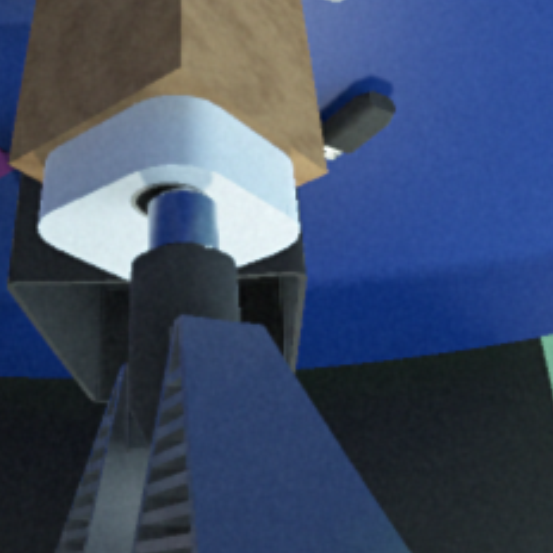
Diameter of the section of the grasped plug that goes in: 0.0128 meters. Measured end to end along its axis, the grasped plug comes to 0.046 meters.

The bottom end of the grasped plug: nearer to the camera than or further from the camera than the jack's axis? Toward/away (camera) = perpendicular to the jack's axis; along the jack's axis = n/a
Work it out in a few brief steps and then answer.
Tip at [182, 199], jack at [169, 202]
Gap along the axis ≈ 2.2 mm
Pushed straight in, it lands at [182, 189]
Its miss has a component of 12.9 px nearer to the camera
Scale that way ≈ 2.65 px/mm
Offset = 12.9 / 2.65 = 4.9 mm
Answer: Nearer
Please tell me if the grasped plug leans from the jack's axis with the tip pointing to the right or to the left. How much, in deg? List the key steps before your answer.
Tip at [182, 199]
20 mm back along its center line: [184, 298]
If it were straight, that would be at [184, 298]
The difference has a component of 0.0 px to the left
At about 5.85 px/mm, that's 0.0 / 5.85 = 0.0 mm
Its back end leans asin(0.0 / 20) = 0° that way
Answer: 0°
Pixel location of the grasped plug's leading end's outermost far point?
[182, 211]
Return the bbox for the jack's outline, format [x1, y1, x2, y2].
[135, 185, 204, 218]
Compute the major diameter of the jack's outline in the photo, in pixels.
68 px
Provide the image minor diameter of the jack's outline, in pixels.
34 px
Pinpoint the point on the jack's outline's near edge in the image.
[169, 185]
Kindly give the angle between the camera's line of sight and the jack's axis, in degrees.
60°
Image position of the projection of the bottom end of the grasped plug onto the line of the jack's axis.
[169, 212]
